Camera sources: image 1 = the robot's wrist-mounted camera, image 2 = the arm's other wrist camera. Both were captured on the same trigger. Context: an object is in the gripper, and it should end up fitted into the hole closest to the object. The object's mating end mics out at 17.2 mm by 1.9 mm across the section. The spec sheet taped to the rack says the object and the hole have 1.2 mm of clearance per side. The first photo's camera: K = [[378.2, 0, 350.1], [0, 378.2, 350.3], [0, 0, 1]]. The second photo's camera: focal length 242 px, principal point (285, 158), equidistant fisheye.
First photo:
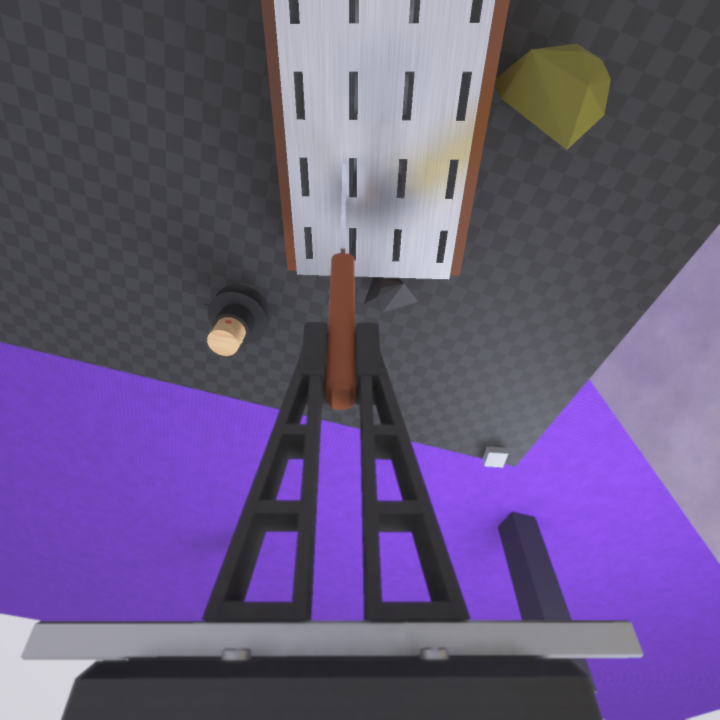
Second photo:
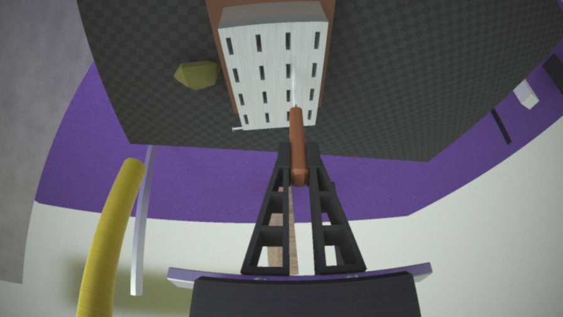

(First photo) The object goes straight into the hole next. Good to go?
Not yet. Swing the object's rear end 4° to the left and 16° toward the top of the picture, pivoting on its leading end. Shift the object 4.5 mm to the right. Then slide it straight in.
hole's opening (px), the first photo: (352, 178)
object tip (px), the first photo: (344, 179)
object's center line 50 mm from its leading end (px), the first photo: (343, 233)
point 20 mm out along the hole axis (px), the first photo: (350, 186)
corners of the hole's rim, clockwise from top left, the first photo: (348, 158), (357, 158), (356, 197), (348, 197)
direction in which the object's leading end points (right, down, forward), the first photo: [0.00, -0.78, 0.63]
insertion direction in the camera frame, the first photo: [0.07, -0.57, 0.82]
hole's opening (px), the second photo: (288, 71)
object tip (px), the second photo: (293, 73)
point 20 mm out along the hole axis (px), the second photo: (290, 84)
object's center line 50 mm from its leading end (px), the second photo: (294, 98)
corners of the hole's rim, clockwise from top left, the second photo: (286, 64), (290, 63), (290, 78), (286, 78)
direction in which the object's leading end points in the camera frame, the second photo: [0.00, -0.71, 0.70]
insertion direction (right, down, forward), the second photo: [-0.08, -0.87, 0.48]
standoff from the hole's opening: 3.3 mm
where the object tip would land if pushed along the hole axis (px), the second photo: (292, 71)
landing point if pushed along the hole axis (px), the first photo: (344, 177)
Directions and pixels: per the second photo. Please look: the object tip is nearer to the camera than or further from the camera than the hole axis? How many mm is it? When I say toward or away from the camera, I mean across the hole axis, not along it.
further, 0.6 mm
